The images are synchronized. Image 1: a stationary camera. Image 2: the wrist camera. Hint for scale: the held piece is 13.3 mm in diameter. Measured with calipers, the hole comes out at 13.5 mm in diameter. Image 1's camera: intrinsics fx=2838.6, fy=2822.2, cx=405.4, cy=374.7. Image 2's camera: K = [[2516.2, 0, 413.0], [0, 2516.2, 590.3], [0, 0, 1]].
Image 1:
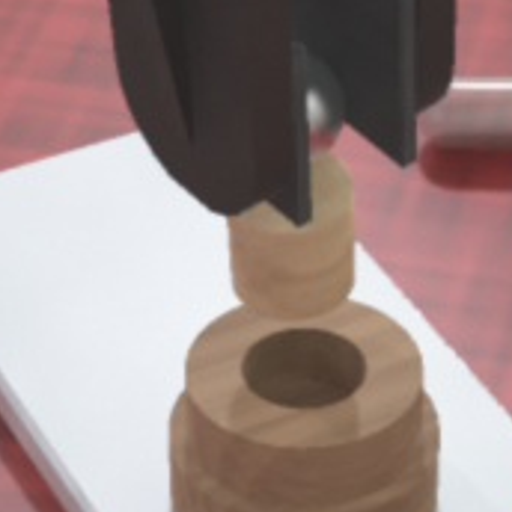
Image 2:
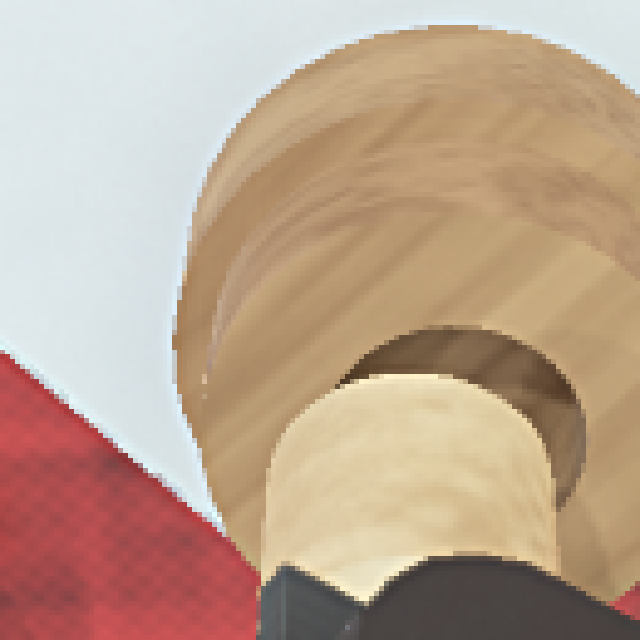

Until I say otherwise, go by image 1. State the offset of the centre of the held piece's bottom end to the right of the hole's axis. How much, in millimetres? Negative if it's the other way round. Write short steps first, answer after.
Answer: Leading end at [293, 280], hole at [304, 367]
Gap along the axis ≈ 9.0 mm
Pushed straight in, it lands at [293, 345]
Its miss has a component of 10.3 px to the left
Scale that way ≈ 9.35 px/mm
Offset = 10.3 / 9.35 = 1.1 mm
Answer: -1.1
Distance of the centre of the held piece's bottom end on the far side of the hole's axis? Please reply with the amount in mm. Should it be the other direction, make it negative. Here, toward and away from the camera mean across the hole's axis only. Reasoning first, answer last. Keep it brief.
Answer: Image 1: leading end at [293, 280], hole at [304, 367]
Image 2: leading end at [410, 482], hole at [453, 444]
Let g be the gap along the axis, d the offset away from image 1's camera, and s the offset to the right in image 1
s ≈ -1.1 mm
In image 1 it looks 9.3 mm out along the axis: 0.76 g + 0.65 d = 9.3
In image 2 it looks 1.7 mm out along the axis: 0.52 g - 0.83 d - 0.22 s = 1.7
Solving: g = 8.9 mm, d = 3.8 mm
Answer: 3.8
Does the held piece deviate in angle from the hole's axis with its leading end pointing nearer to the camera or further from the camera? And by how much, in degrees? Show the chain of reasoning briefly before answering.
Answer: If it were straight, the held piece would be seen about 51° from end-on
It's seen about 45° from end-on
Its tail end leans 51 - 45 = 6° nearer to the camera, so its leading end points further from the camera
Answer: Further, 6 deg
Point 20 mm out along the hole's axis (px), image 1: [303, 219]
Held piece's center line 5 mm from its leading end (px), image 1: [291, 246]
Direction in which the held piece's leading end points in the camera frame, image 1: [0.00, 0.69, 0.73]
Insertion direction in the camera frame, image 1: [-0.02, 0.76, 0.65]
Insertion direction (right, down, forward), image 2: [0.00, -0.56, 0.83]
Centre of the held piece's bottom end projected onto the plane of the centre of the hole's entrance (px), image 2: [411, 386]
